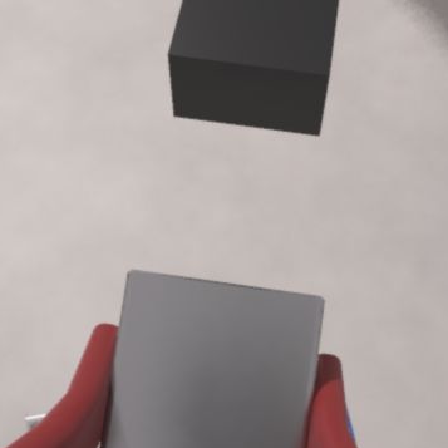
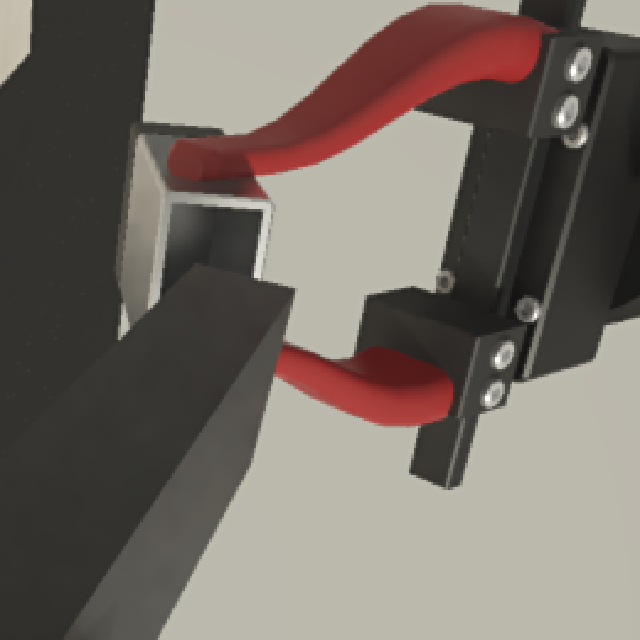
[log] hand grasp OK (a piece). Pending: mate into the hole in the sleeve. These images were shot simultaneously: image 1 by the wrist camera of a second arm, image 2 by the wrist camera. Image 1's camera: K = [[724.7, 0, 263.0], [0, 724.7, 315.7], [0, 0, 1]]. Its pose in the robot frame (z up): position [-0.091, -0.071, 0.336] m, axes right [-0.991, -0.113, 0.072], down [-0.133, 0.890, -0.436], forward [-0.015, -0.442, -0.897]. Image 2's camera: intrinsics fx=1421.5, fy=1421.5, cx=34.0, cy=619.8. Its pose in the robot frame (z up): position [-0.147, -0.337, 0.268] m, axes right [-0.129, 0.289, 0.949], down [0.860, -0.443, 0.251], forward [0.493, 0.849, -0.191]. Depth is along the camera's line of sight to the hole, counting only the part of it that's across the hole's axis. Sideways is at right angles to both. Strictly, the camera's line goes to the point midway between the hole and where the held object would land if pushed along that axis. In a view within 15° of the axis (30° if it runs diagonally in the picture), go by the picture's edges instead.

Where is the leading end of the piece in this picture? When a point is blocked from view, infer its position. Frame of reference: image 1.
(247, 97)
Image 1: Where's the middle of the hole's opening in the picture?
(226, 291)
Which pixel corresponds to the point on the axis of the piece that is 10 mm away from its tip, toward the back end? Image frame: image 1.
(256, 52)
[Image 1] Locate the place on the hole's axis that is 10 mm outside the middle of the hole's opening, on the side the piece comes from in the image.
(235, 228)
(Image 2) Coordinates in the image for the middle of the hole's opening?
(205, 289)
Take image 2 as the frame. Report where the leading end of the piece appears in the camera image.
(224, 366)
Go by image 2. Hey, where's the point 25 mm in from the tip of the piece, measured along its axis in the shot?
(184, 422)
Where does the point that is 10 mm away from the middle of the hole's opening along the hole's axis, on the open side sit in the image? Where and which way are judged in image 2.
(214, 309)
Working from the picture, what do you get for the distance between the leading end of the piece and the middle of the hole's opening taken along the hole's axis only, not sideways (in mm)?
31.9 mm
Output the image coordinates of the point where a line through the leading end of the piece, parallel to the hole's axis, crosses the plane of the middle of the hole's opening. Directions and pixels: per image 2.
(194, 294)
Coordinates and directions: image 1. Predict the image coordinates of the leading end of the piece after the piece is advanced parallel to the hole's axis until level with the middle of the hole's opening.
(219, 292)
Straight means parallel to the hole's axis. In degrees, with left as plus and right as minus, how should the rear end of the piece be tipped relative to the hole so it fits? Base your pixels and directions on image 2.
-16°
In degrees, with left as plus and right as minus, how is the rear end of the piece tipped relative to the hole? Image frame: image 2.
+16°
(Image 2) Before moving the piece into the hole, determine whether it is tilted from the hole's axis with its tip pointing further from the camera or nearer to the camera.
further
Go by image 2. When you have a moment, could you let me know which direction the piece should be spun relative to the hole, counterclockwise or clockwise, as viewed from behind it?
Counterclockwise
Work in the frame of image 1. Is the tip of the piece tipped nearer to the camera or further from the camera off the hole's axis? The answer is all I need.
nearer
